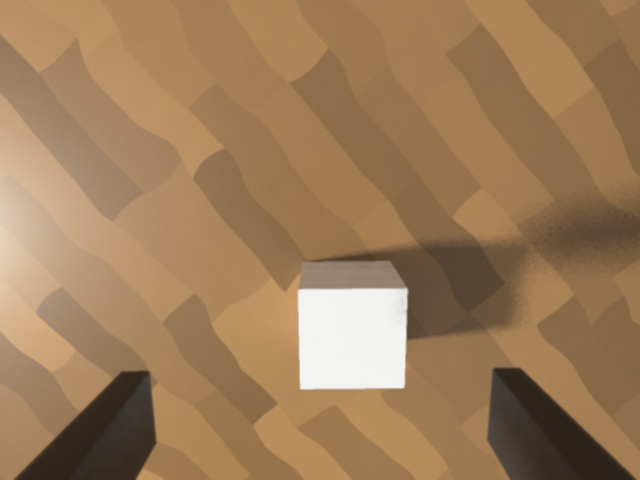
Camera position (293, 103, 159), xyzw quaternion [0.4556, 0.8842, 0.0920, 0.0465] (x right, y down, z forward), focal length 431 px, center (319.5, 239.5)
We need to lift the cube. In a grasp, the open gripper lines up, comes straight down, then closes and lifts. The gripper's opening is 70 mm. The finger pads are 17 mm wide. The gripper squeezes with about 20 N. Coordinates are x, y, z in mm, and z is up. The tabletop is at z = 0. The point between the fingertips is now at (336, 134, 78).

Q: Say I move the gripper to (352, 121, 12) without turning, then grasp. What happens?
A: A finger hits the cube on the way in.
